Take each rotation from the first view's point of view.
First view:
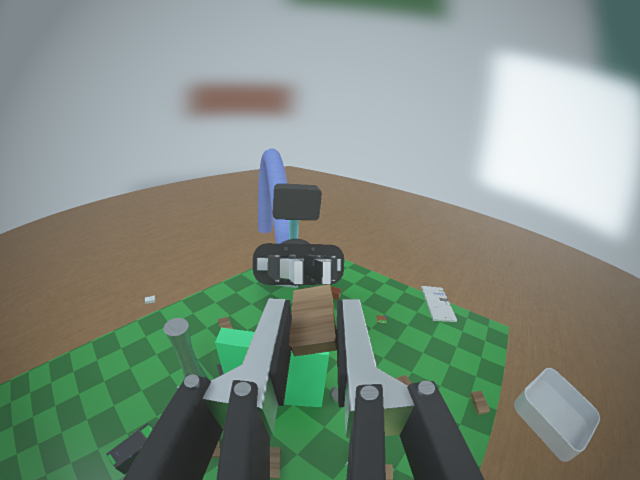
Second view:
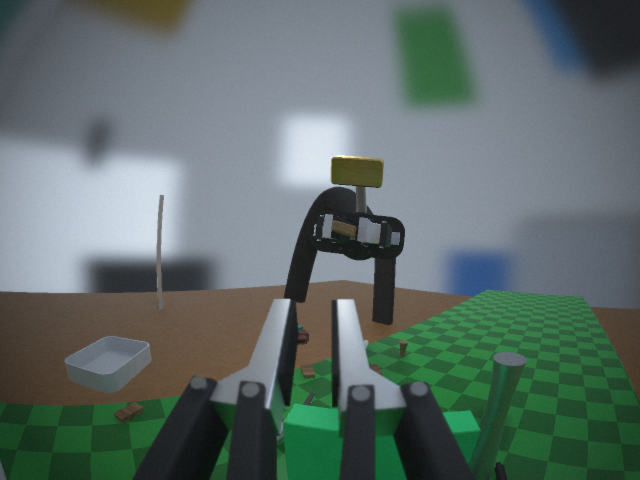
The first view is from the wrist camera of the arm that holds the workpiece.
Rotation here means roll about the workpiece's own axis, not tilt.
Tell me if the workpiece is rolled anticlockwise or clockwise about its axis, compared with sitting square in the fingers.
anticlockwise
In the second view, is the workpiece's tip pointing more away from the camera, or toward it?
toward
